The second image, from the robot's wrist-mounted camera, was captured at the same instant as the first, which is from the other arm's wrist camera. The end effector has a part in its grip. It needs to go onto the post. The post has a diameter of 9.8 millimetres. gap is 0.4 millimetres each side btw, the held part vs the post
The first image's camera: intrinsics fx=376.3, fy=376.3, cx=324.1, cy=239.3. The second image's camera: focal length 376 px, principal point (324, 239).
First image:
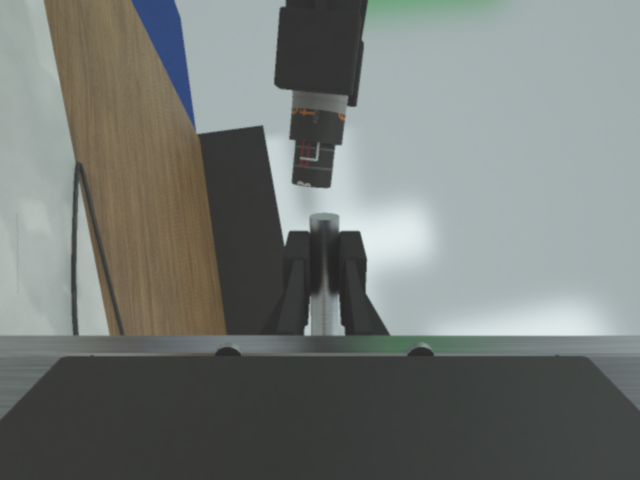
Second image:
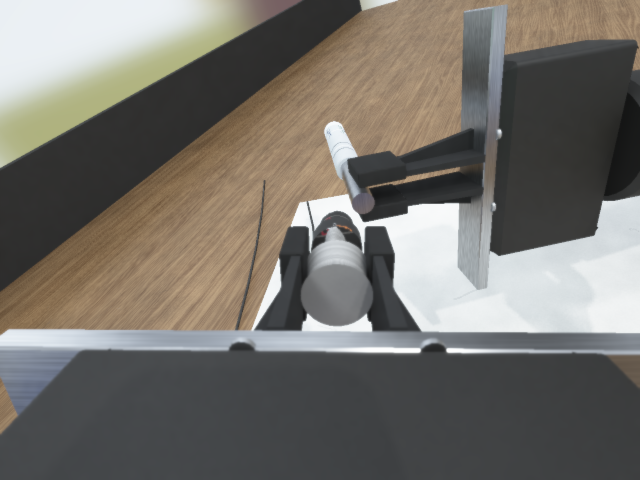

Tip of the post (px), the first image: (324, 216)
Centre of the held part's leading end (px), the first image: (311, 185)
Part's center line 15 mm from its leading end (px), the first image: (315, 141)
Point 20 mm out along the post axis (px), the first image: (324, 153)
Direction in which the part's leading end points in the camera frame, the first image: [-0.11, 0.97, 0.22]
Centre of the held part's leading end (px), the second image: (336, 226)
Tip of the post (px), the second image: (363, 203)
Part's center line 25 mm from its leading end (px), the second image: (336, 251)
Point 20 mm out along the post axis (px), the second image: (371, 224)
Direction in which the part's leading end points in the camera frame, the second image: [0.03, -0.39, 0.92]
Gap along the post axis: 0.008 m
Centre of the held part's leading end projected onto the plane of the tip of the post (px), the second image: (334, 218)
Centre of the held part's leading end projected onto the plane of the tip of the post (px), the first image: (311, 207)
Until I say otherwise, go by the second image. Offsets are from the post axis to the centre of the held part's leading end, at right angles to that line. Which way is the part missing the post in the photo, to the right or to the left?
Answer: It's missing it to the left.
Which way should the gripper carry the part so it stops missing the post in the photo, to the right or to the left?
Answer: It should carry it to the right.
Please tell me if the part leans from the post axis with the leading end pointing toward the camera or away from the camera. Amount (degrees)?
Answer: Away, 7 deg
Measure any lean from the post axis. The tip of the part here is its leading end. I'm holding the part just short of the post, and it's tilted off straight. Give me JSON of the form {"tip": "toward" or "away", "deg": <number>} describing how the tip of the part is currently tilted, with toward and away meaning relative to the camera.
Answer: {"tip": "away", "deg": 7}
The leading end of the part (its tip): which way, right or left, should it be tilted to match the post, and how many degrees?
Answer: Left, 4°
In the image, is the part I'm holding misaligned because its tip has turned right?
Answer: Yes
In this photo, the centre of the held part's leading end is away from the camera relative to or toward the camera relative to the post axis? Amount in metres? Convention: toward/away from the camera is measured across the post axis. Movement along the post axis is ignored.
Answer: Away, 0.003 m
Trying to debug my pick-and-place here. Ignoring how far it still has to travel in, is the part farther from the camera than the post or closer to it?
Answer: Farther
